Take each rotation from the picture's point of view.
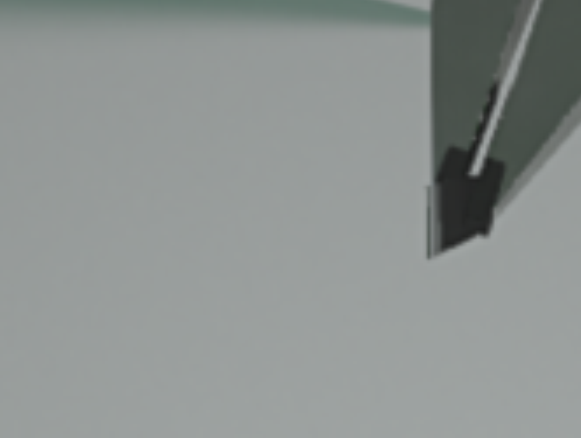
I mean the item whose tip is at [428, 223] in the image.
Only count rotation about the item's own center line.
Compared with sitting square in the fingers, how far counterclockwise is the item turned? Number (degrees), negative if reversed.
16

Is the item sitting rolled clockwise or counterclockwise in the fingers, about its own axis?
Counterclockwise
